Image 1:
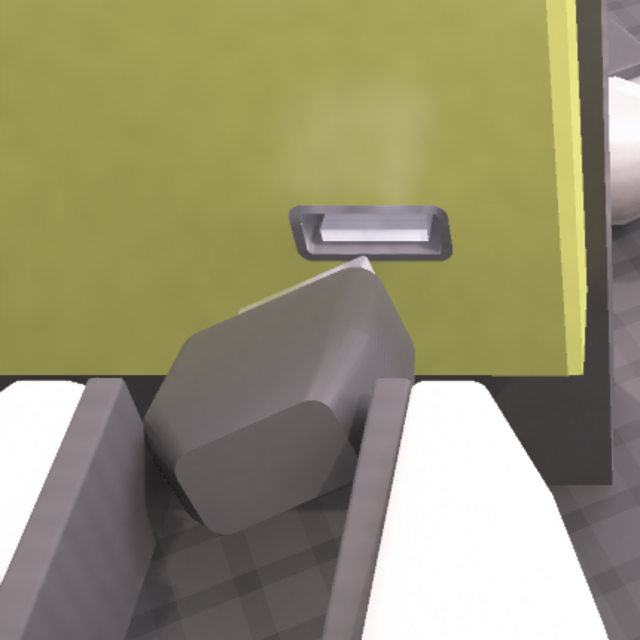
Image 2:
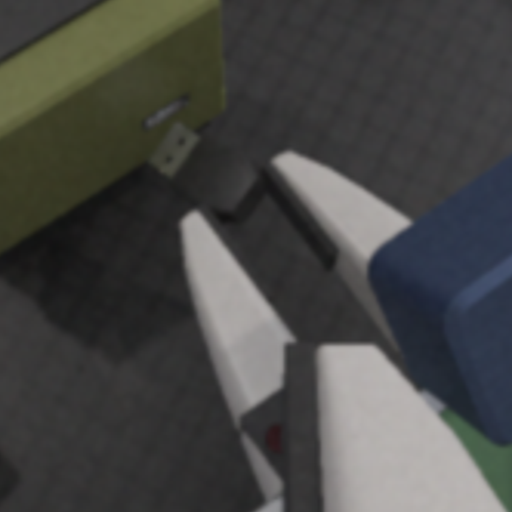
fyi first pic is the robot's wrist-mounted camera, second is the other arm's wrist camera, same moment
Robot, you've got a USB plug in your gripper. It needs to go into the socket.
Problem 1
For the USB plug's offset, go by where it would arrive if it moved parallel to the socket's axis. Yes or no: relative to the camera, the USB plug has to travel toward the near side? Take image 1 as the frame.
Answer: Yes

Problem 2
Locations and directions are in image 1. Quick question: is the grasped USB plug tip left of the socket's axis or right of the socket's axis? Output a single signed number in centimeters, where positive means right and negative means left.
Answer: -0.34

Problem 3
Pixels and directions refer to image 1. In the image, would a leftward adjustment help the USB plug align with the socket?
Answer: No

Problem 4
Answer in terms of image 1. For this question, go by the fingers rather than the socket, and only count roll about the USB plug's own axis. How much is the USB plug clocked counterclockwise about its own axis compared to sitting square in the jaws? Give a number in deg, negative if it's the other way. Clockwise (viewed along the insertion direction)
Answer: 22.0

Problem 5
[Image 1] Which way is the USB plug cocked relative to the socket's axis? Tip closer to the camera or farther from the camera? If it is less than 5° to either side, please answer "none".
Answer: Farther

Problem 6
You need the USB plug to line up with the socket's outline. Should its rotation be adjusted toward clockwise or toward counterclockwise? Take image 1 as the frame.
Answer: It should be adjusted toward clockwise.

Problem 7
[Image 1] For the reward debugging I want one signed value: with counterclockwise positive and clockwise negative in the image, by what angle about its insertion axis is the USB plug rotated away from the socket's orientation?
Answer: 19.9°
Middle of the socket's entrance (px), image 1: [371, 233]
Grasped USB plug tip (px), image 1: [313, 303]
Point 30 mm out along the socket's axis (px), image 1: [307, 509]
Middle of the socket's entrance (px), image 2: [166, 112]
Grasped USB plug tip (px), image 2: [166, 145]
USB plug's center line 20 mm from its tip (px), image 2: [217, 179]
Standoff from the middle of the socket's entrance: 0.66 cm
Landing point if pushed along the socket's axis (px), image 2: [152, 125]
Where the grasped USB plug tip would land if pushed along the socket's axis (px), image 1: [327, 253]
